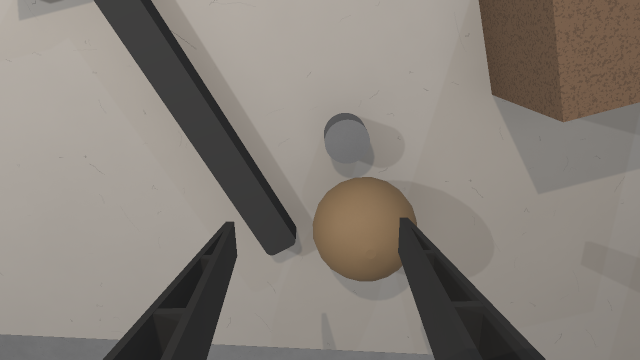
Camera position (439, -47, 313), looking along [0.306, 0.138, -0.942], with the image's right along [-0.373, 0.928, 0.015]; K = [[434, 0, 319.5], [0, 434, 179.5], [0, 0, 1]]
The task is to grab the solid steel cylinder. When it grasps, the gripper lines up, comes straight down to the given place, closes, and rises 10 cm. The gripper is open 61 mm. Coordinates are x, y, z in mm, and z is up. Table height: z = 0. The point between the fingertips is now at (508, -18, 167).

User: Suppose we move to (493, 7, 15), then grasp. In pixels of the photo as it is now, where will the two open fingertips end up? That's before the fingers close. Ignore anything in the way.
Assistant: (312, 132) and (399, 131)

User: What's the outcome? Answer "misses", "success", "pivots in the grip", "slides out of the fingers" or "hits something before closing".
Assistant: success
